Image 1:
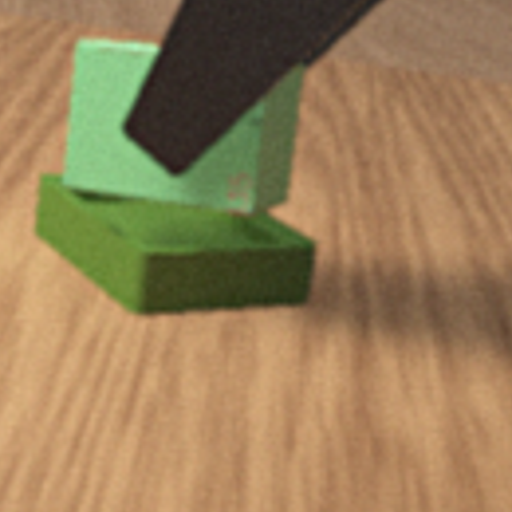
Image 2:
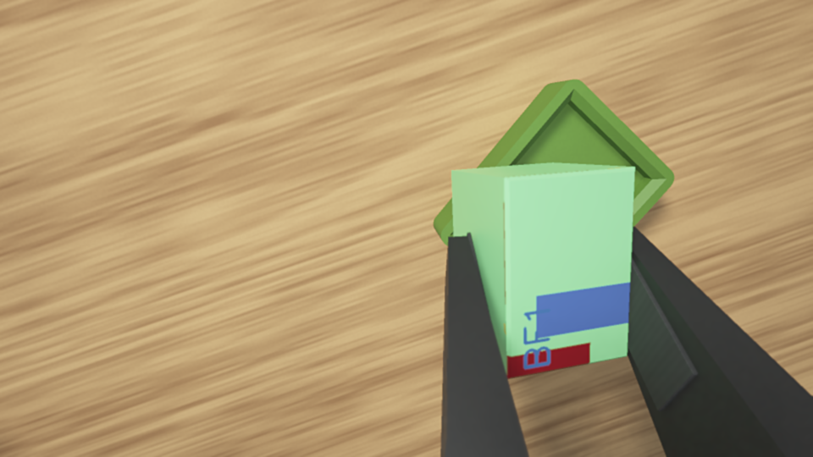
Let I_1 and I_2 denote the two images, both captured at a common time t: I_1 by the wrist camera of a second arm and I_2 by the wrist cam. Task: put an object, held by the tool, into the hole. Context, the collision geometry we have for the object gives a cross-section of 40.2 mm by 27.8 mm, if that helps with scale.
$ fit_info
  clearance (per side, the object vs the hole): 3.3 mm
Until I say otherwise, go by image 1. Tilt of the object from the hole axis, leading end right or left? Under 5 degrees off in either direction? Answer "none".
none

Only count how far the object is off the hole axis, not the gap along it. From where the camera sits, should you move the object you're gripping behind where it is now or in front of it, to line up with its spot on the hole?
Behind

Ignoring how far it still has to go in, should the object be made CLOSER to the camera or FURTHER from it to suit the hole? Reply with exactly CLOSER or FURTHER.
FURTHER

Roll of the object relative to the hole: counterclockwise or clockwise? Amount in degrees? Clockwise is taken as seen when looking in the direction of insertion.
counterclockwise, 42 degrees

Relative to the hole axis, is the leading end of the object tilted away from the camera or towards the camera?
towards

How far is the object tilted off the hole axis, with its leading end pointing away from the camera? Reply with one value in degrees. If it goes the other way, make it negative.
-9

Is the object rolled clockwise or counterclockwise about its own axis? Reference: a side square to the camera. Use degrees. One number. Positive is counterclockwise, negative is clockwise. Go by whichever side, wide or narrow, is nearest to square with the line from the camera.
-19
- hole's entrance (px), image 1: (174, 208)
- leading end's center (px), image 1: (177, 197)
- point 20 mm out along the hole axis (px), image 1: (185, 120)
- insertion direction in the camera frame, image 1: [-0.13, 0.95, 0.29]
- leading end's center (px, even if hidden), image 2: (503, 243)
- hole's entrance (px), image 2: (558, 207)
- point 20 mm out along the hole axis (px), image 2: (596, 224)
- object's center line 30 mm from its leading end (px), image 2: (572, 275)
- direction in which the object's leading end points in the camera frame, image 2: [-0.23, -0.17, 0.96]
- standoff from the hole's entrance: 8.2 mm
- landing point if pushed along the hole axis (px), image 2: (494, 234)
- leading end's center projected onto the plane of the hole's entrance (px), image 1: (173, 234)
